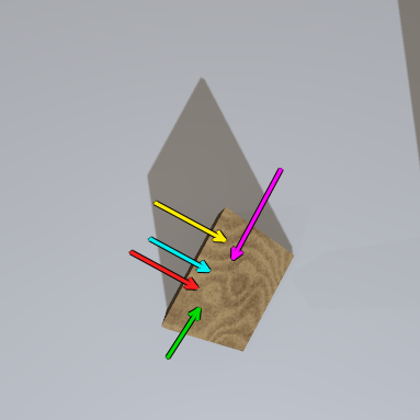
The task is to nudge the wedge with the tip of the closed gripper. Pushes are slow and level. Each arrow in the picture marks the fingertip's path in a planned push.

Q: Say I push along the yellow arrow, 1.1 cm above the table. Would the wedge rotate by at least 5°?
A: Yes
